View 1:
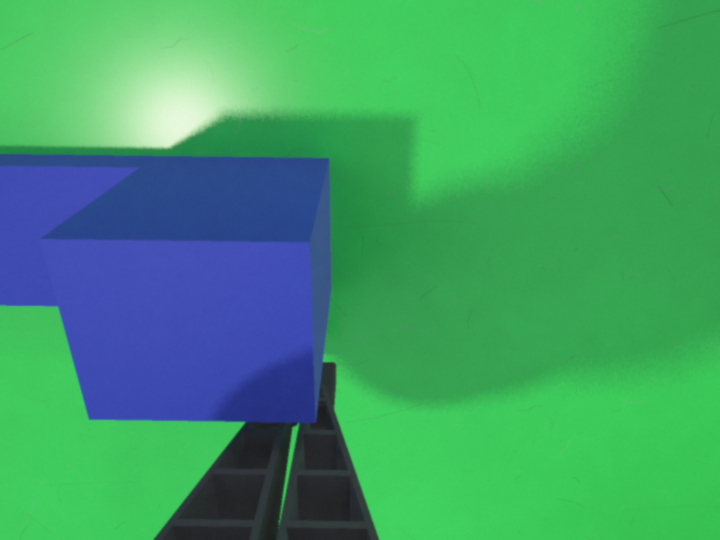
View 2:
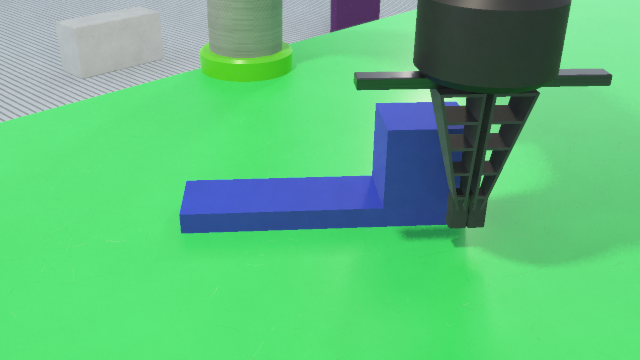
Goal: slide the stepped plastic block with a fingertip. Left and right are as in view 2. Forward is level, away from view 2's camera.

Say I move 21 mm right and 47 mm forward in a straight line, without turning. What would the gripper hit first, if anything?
The stepped plastic block
